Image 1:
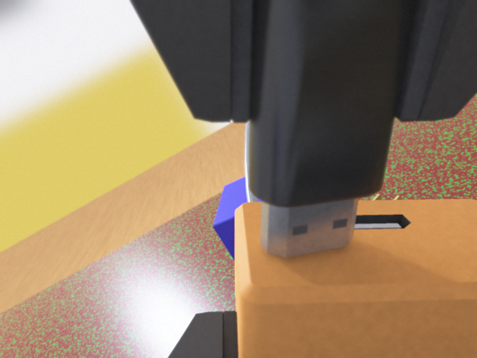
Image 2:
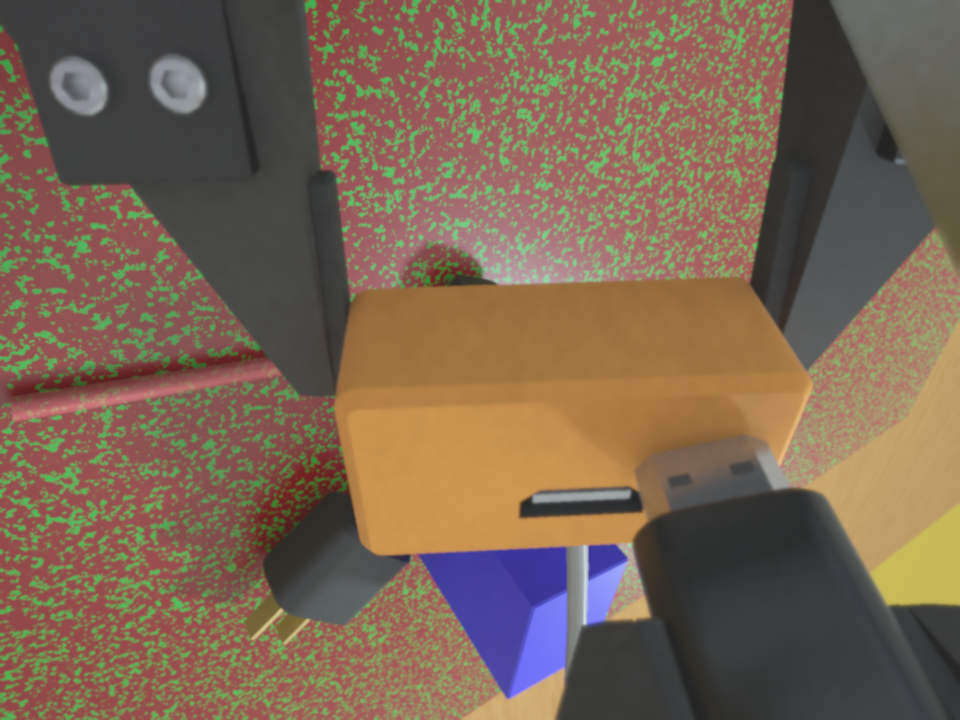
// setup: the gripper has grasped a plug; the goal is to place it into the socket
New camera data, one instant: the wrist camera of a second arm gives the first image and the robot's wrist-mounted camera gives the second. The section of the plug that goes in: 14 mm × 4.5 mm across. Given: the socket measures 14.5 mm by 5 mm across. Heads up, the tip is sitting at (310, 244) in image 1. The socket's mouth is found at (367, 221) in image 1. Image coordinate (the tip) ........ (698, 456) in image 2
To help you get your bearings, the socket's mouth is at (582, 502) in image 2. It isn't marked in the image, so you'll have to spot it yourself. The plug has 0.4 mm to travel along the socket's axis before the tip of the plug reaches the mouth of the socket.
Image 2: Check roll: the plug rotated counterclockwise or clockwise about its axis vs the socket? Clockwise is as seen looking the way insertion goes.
Counterclockwise

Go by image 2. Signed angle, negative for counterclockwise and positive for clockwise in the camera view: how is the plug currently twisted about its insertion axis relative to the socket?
-15°

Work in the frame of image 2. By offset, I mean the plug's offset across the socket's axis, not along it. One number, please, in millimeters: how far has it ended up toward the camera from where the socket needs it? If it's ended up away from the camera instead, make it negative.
+3.2 mm

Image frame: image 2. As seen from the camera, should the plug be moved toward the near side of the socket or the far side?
far
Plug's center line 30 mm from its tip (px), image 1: (331, 20)
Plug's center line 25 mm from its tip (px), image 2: (795, 696)
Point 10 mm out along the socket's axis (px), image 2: (599, 580)
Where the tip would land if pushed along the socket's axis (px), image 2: (697, 453)
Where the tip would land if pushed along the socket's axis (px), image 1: (309, 247)
